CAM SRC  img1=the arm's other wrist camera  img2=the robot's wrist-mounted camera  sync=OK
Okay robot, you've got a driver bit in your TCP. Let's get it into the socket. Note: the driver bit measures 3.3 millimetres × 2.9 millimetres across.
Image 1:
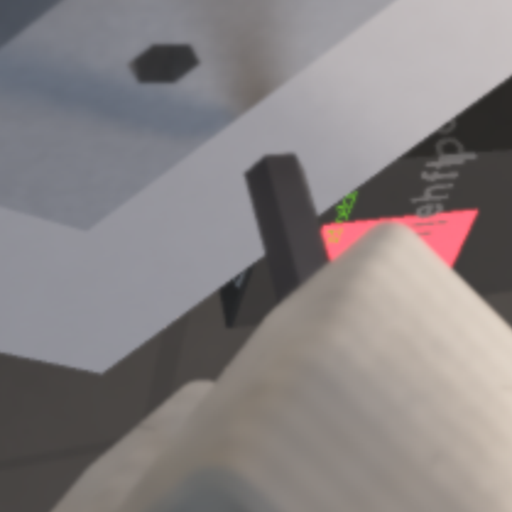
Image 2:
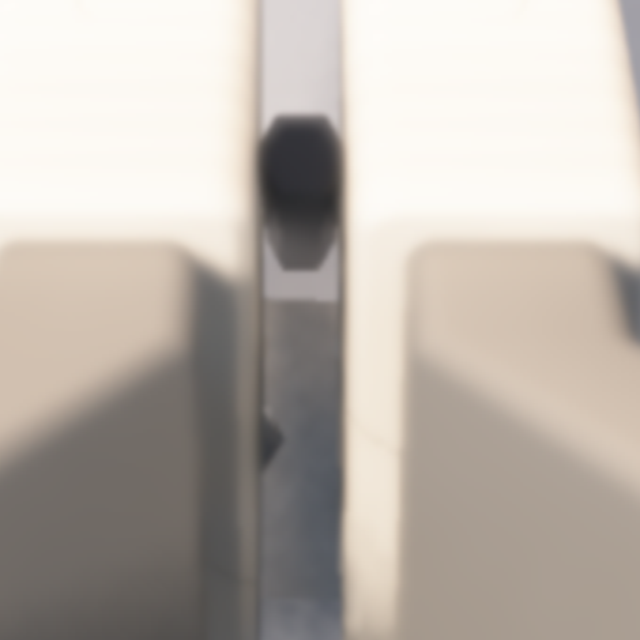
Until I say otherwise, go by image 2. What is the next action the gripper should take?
Swing the driver bit's back end 4° right, pivoting on its tip. Twist it 2° clockwise, as seen from its back end. Shift the driver bit 2 mm left and 9 mm down in the image. Then slide it straight in.
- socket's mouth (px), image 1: (164, 63)
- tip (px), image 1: (273, 168)
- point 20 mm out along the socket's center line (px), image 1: (228, 401)
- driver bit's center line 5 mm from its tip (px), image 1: (292, 238)
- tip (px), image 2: (301, 241)
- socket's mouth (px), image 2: (247, 437)
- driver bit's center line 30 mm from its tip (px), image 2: (301, 183)
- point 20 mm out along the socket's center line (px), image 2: (270, 424)
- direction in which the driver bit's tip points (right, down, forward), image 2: [0.00, 0.16, 0.99]
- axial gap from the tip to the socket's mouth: 2 mm
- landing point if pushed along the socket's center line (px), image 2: (298, 246)
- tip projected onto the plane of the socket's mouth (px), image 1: (266, 136)

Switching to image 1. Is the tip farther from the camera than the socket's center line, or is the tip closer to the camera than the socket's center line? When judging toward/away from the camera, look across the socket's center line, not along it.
farther

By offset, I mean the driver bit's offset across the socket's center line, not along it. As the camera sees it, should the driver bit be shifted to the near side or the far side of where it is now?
the near side

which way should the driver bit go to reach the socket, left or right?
left

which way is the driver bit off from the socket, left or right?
right
